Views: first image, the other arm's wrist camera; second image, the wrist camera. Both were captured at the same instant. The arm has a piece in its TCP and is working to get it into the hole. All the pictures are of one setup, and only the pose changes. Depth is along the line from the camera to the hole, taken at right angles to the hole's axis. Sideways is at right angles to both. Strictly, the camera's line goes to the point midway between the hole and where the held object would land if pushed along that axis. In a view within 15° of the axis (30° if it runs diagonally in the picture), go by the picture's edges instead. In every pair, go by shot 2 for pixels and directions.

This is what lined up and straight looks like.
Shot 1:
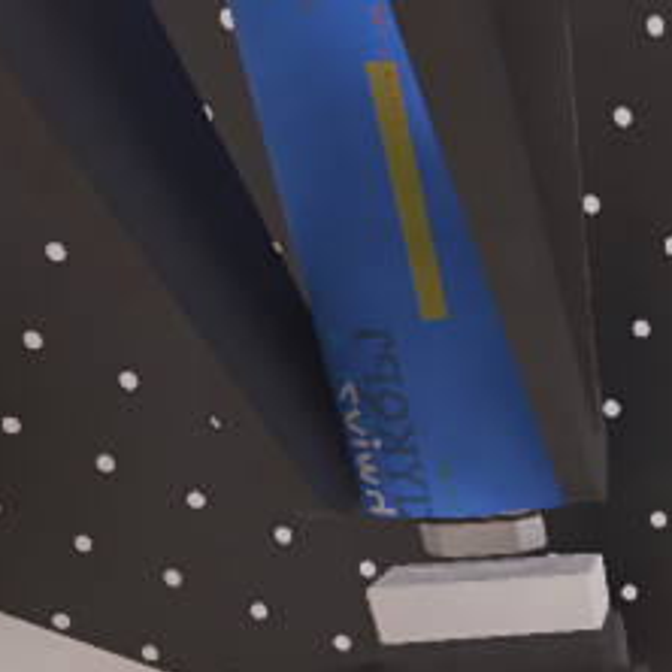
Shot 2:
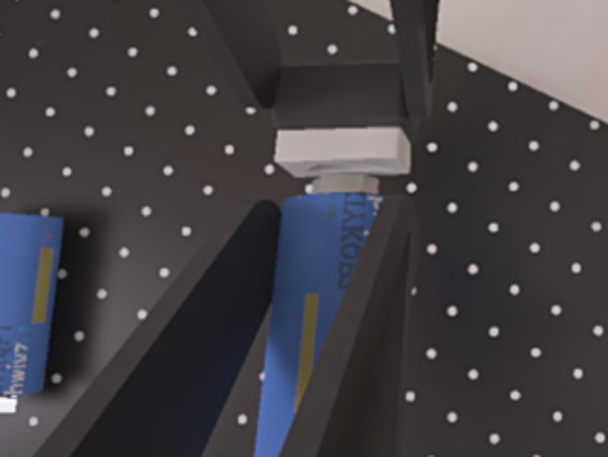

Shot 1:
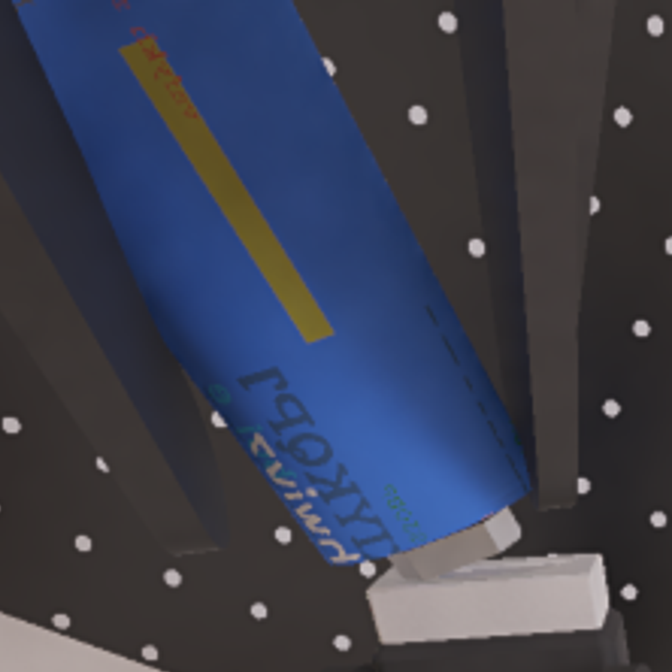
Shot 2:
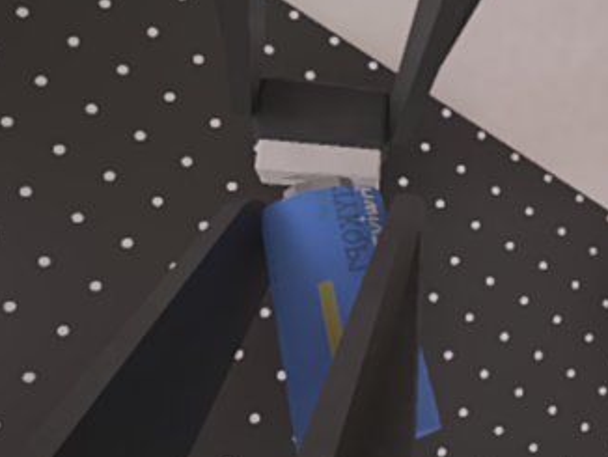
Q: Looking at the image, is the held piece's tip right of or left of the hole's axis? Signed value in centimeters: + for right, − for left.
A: -0.1
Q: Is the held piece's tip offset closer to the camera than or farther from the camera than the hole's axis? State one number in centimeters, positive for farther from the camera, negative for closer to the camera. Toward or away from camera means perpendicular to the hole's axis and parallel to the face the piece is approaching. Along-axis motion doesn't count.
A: -0.9
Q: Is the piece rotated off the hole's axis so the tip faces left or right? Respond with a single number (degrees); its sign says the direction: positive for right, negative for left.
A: -13.6
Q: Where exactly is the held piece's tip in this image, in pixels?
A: (317, 181)
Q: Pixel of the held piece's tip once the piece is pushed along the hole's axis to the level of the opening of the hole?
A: (318, 167)

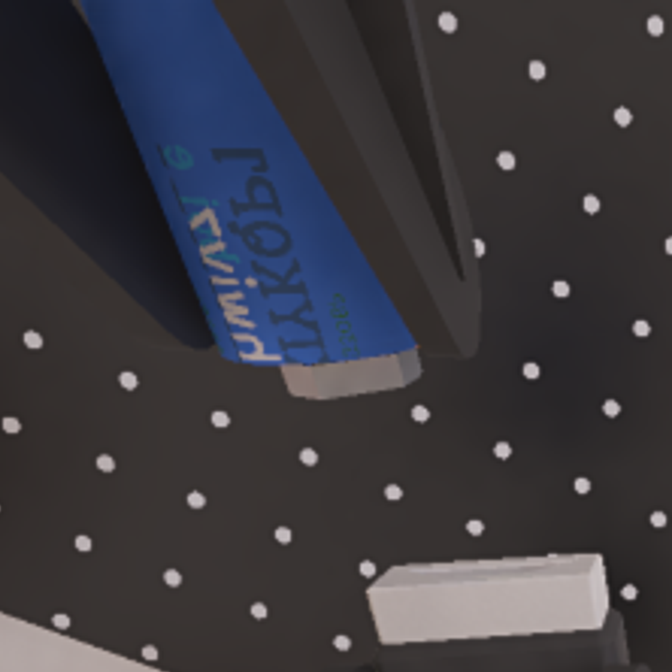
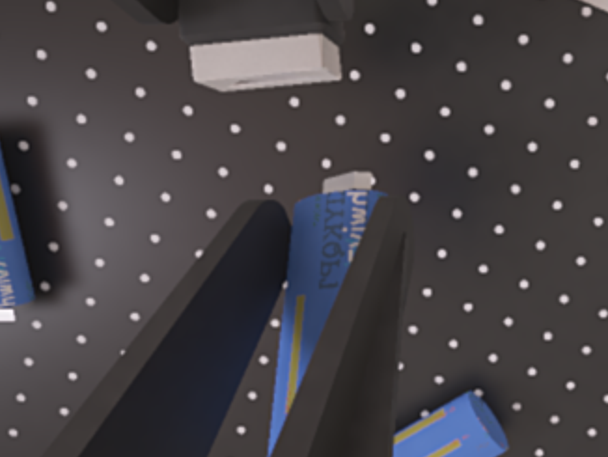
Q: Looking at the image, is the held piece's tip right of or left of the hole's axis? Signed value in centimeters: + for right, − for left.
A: 1.2
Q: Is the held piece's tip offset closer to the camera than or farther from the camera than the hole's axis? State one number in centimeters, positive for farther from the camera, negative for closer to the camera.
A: 0.0
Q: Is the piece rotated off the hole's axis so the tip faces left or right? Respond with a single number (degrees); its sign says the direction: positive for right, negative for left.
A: 10.2
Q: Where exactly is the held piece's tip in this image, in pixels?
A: (343, 177)
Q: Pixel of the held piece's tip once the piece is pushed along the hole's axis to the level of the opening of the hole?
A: (332, 80)

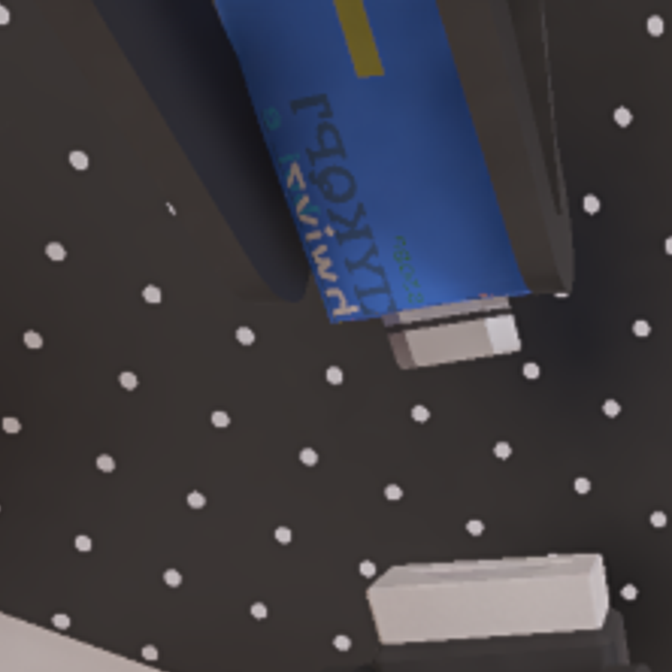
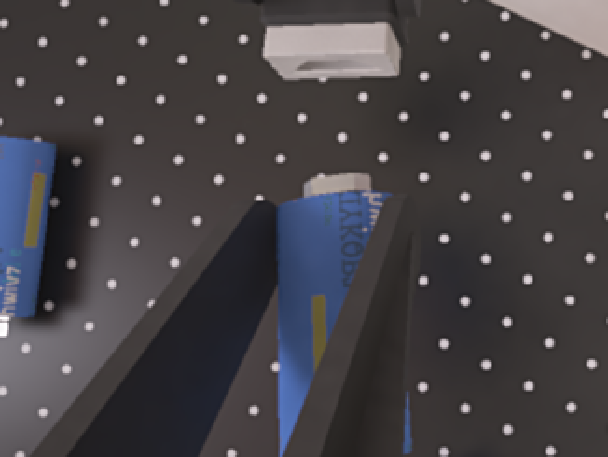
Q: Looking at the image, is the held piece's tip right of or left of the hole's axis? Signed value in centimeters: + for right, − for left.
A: 0.2
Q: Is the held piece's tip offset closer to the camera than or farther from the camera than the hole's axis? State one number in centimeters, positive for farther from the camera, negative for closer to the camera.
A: 0.6
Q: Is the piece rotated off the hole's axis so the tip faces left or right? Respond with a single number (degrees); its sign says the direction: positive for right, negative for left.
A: -6.3
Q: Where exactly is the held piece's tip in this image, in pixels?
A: (334, 177)
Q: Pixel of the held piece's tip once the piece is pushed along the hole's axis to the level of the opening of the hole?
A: (343, 80)
